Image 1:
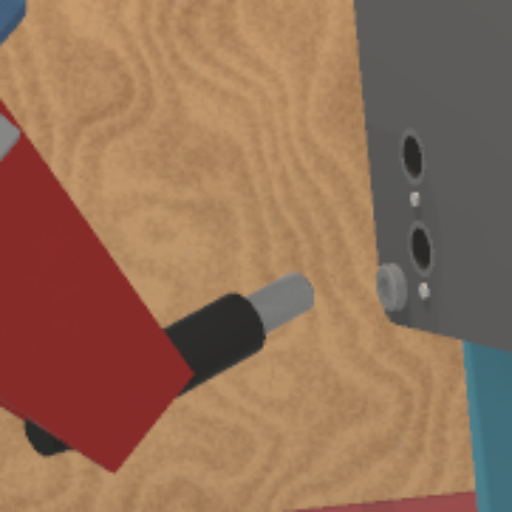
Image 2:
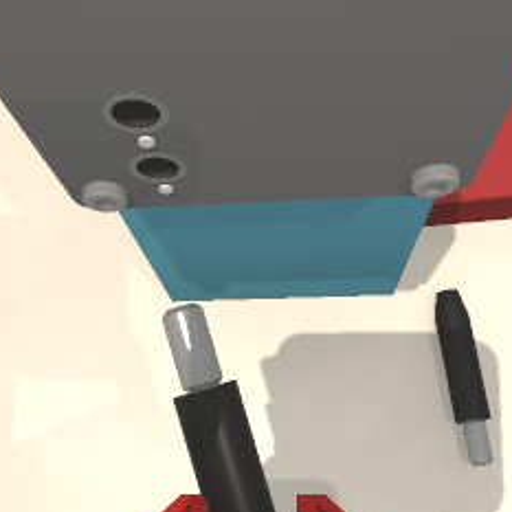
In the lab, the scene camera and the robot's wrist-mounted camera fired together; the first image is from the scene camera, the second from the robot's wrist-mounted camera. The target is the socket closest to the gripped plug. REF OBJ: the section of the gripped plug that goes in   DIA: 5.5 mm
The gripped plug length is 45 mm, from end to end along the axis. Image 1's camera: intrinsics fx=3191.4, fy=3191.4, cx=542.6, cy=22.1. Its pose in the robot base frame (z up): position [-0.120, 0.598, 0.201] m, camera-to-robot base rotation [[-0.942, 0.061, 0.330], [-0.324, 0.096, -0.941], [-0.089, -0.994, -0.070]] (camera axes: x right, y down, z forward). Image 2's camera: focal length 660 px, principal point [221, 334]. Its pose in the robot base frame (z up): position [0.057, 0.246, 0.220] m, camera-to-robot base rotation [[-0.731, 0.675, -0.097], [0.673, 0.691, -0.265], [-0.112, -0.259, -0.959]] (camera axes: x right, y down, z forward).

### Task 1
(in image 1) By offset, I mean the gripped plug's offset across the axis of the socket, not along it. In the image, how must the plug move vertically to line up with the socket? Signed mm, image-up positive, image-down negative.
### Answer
+3 mm
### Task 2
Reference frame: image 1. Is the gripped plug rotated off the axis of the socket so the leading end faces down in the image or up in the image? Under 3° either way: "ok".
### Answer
Up
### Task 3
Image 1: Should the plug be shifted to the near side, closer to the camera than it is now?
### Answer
No
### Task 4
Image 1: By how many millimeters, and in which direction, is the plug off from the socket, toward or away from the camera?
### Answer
3 mm toward the camera
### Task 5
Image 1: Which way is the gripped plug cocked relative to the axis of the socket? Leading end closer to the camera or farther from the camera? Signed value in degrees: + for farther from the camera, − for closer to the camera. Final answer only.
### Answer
14
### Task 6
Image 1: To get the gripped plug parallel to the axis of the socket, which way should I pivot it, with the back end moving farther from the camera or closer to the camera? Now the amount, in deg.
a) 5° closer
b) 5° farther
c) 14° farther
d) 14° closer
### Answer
c
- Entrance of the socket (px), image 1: [421, 248]
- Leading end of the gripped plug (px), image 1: [304, 288]
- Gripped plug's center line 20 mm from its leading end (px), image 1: [190, 351]
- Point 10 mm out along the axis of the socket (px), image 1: [354, 259]
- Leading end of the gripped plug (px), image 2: [180, 307]
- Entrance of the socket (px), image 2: [157, 168]
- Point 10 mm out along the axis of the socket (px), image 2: [155, 237]
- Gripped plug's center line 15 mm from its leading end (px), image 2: [213, 419]
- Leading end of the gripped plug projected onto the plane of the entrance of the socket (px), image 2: [183, 175]
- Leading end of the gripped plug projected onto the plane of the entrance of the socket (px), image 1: [432, 267]
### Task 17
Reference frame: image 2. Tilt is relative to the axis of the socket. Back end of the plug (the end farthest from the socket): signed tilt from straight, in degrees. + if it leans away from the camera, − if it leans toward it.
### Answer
11°
